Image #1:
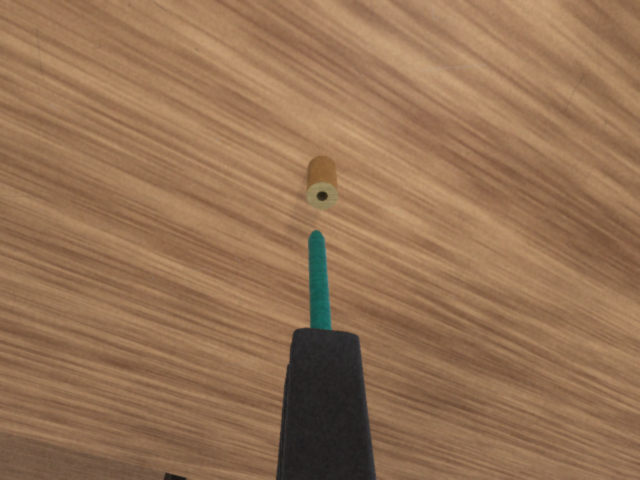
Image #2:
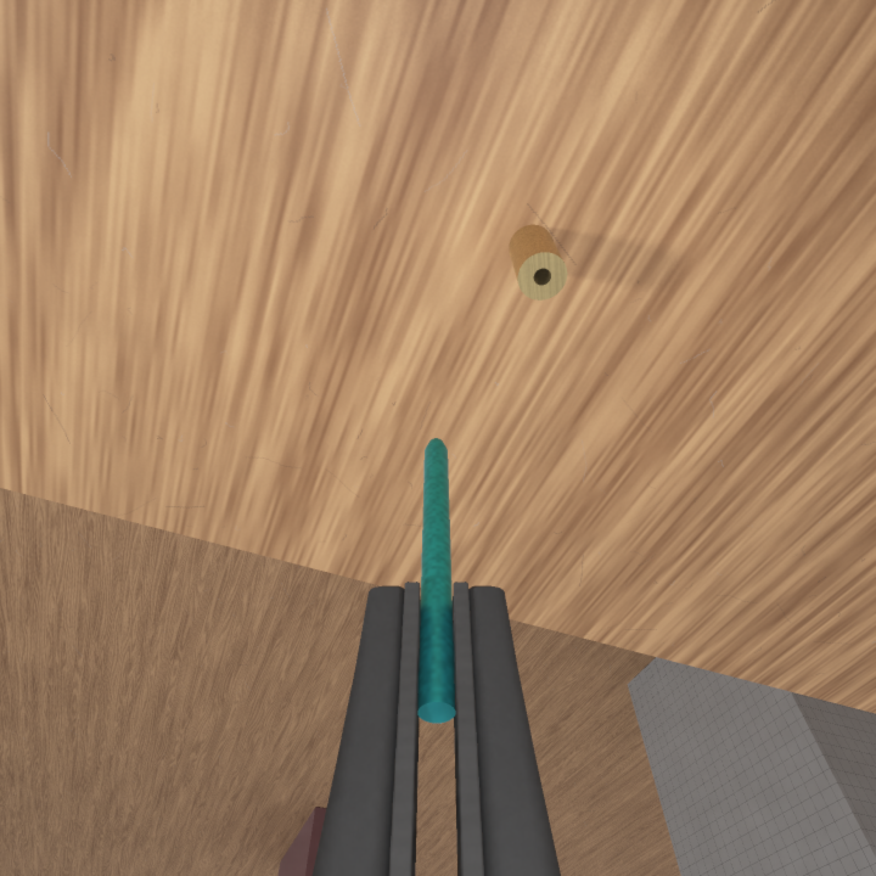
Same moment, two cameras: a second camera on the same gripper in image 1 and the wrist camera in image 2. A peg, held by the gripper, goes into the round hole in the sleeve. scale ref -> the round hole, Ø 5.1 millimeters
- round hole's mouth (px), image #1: (322, 196)
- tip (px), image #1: (316, 234)
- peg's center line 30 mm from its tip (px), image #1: (320, 317)
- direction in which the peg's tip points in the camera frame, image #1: [-0.04, -0.61, 0.80]
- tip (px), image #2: (436, 444)
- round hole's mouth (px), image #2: (542, 276)
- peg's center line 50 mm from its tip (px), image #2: (436, 665)
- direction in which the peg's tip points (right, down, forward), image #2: [0.00, -0.57, 0.82]
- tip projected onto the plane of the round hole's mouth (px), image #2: (436, 298)
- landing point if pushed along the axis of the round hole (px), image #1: (317, 129)

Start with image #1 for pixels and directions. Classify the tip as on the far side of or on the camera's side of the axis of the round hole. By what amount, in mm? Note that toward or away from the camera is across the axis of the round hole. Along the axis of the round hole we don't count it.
camera's side, 31.2 mm

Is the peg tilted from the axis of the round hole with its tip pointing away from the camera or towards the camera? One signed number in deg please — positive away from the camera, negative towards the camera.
0

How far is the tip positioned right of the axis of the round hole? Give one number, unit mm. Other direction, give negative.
-2.0

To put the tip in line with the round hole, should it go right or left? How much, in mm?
right, 2.0 mm

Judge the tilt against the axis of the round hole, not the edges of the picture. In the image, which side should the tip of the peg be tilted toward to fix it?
Right

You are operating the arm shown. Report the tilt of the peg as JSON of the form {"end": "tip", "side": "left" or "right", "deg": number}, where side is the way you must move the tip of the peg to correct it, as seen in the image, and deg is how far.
{"end": "tip", "side": "right", "deg": 2}

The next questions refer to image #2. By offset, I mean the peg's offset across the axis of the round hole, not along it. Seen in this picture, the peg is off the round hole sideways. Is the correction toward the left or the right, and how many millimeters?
Toward the right, 31.3 mm
